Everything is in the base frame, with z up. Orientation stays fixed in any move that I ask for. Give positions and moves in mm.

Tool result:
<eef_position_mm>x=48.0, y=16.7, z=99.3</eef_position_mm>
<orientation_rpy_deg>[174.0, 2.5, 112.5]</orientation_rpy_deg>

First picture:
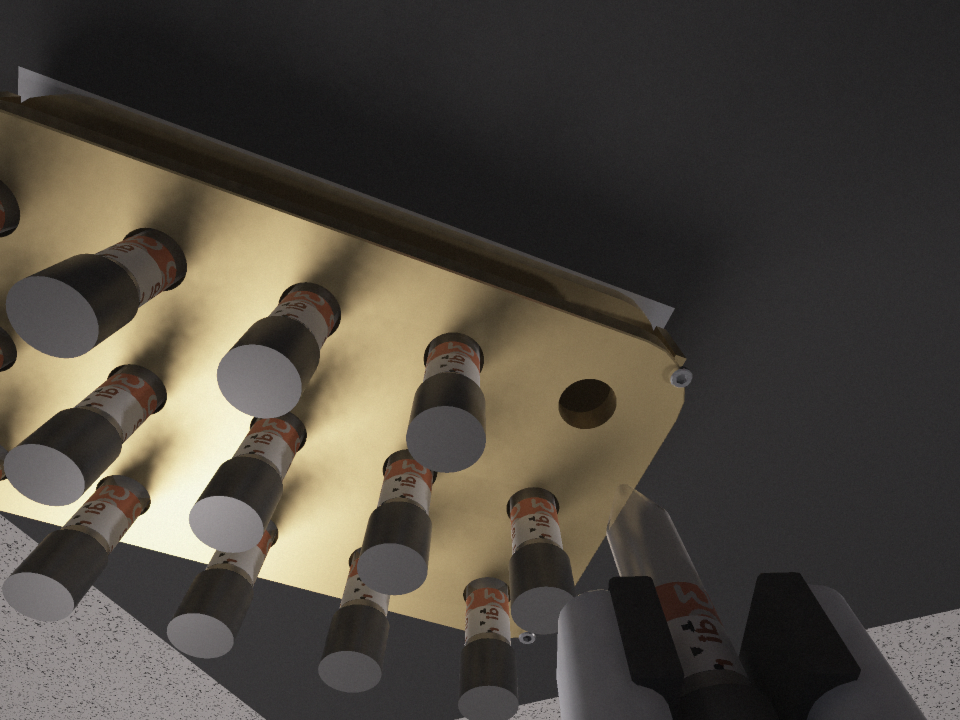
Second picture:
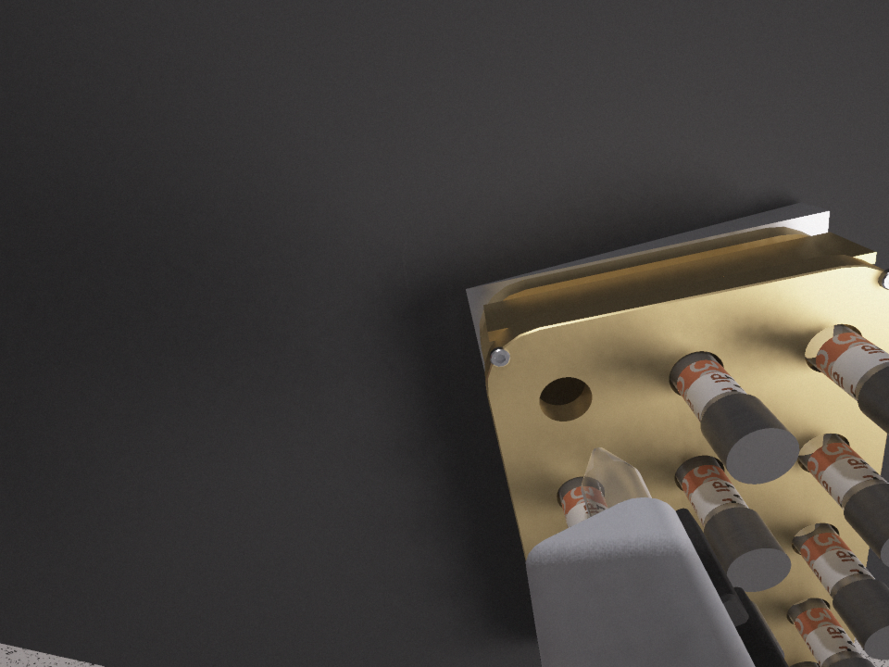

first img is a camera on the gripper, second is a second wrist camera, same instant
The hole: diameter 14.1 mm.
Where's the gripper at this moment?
x=48.0, y=16.7, z=99.3
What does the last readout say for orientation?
[174.0, 2.5, 112.5]
